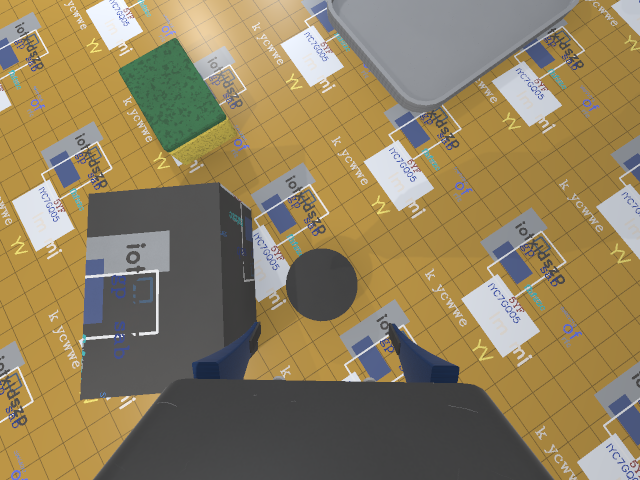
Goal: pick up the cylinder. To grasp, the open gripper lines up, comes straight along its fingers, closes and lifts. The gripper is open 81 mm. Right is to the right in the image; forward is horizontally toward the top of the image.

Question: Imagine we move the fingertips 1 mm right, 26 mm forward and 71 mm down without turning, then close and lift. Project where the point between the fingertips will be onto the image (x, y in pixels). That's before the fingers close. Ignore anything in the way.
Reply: (325, 281)

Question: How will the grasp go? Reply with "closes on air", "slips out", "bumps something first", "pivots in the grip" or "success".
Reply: success
